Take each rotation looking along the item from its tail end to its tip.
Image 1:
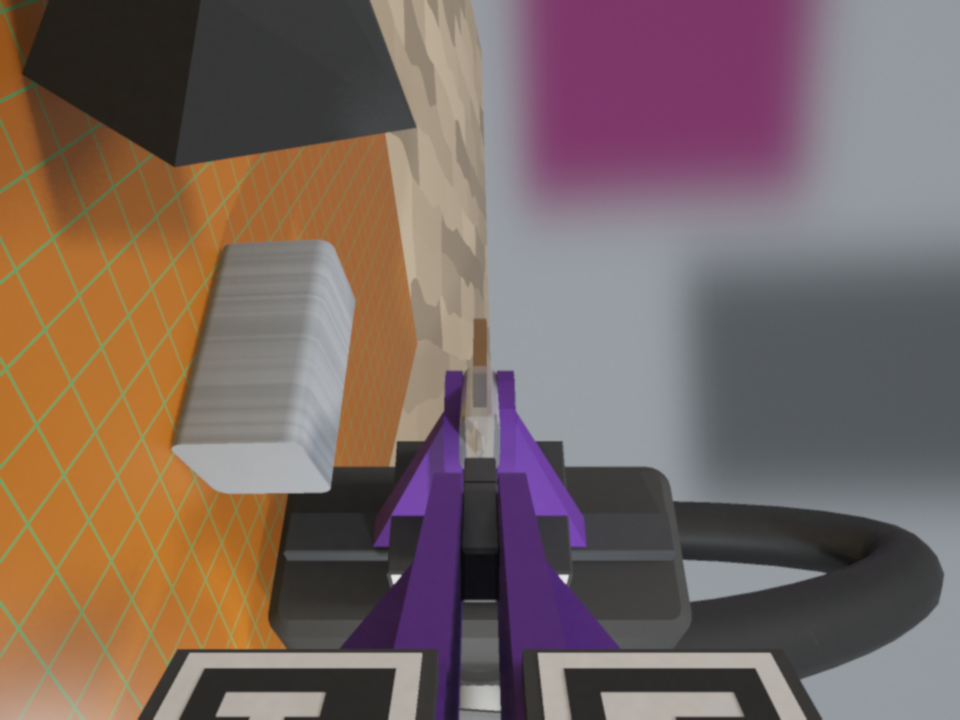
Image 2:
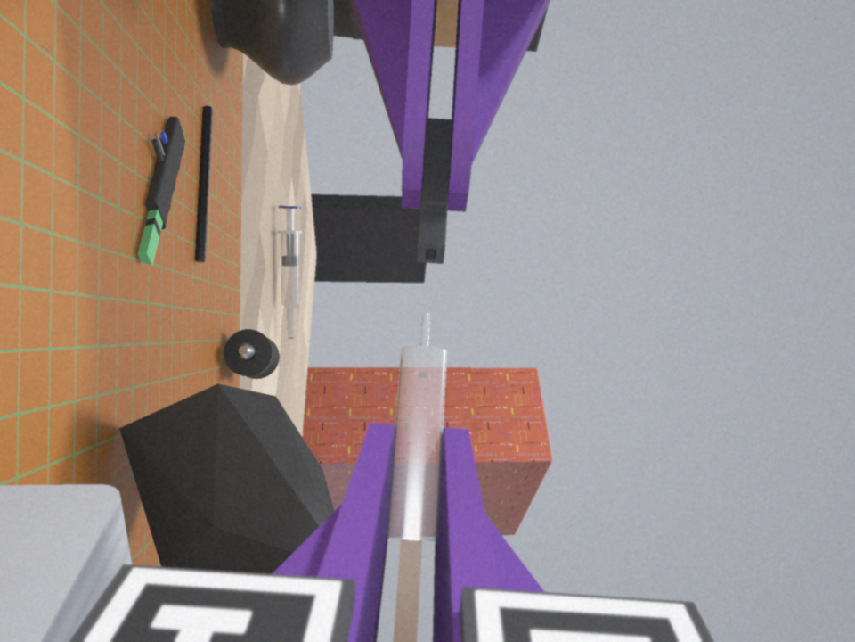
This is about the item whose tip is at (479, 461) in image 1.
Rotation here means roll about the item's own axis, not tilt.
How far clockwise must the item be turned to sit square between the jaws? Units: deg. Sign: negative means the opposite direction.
0

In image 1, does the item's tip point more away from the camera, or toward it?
Toward
